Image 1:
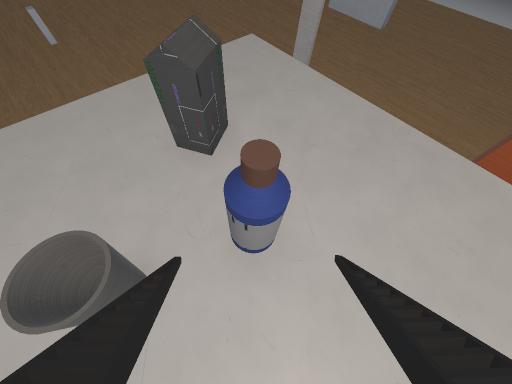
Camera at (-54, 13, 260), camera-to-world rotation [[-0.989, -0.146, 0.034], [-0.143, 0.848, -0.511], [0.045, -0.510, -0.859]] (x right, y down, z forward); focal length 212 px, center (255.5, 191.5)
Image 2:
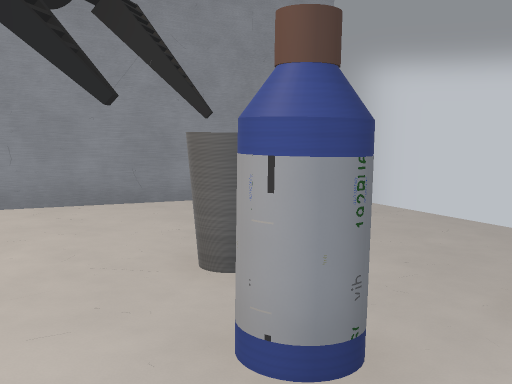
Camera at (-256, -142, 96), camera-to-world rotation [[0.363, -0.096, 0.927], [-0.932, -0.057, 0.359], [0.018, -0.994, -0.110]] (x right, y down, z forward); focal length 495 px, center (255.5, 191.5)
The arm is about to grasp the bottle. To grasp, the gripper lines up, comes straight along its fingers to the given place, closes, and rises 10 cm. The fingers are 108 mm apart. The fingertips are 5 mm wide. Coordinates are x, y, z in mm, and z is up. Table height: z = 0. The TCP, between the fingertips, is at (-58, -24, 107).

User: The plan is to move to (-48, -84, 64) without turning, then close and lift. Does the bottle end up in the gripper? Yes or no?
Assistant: Yes
